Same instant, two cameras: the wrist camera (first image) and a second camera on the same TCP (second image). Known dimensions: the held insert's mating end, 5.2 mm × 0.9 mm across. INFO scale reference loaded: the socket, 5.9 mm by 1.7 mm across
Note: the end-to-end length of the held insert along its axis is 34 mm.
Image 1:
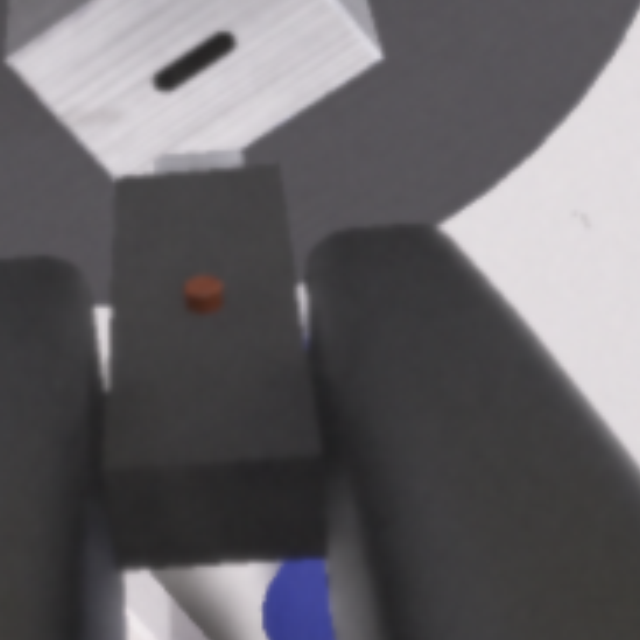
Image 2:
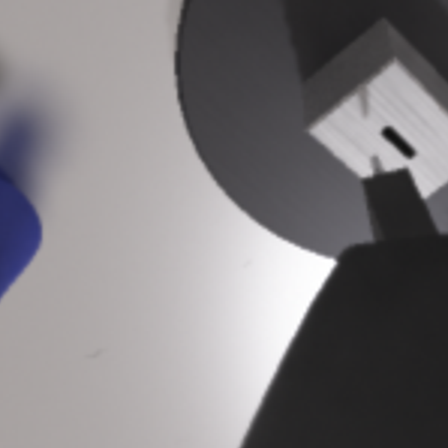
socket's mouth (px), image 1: x=194, y=62
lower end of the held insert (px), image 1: x=198, y=158
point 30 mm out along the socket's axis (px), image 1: x=227, y=377
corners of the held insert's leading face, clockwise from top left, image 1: x=154, y=155, x=241, y=148, x=242, y=162, x=155, y=169
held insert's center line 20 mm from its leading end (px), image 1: x=207, y=334
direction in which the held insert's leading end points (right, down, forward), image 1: [0.03, -0.40, 0.92]
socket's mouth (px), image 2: x=398, y=142
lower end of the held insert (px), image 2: x=376, y=172
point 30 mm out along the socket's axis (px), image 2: x=438, y=315
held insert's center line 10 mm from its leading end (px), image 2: x=397, y=222
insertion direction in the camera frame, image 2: [-0.12, -0.58, 0.81]
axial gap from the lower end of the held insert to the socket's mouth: 5.7 mm
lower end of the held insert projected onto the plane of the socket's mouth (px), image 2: x=372, y=145
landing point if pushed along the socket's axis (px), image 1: x=193, y=109

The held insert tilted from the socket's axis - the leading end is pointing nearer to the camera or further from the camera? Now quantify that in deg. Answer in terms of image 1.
6.9 degrees further

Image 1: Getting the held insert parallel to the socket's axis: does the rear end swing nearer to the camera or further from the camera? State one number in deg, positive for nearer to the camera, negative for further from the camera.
-6.9

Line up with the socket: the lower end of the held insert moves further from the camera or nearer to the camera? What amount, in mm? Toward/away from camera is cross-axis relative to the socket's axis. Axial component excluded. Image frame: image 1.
3.2 mm nearer

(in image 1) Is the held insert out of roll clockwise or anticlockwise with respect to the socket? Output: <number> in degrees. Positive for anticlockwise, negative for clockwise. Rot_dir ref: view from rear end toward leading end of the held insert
-31.8

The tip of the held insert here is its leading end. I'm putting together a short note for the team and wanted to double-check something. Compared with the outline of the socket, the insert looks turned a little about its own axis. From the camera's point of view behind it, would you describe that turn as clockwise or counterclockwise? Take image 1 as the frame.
Clockwise

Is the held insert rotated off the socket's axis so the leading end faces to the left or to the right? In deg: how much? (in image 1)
1.2 degrees right

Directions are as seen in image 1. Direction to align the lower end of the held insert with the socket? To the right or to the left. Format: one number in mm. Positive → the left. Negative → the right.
-0.3
